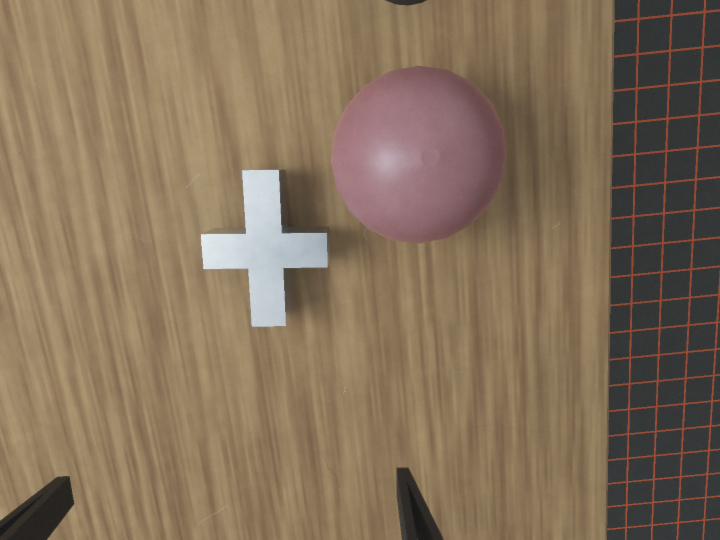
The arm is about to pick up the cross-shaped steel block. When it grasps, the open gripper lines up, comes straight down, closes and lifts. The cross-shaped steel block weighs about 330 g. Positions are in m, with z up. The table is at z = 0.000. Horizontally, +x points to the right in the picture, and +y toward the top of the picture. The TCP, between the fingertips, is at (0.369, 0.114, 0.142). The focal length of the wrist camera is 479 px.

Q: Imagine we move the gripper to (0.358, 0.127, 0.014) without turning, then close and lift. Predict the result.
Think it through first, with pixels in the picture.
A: Open fingertips: (196, 294) and (352, 291)
Their height above the table: 0.014 m
Way in: clear.
The fingers overlap it by 0.009 m from their tips.
Width at the pads: 0.015 m
Once gripped, the pads press on it head-on.
Weight: about 330 g
Center of mass: (268, 246), 0.023 m horizontally from the middle of where it's gripped
The pads can hold that.
Answer: It's held firmly, and lifts cleanly.
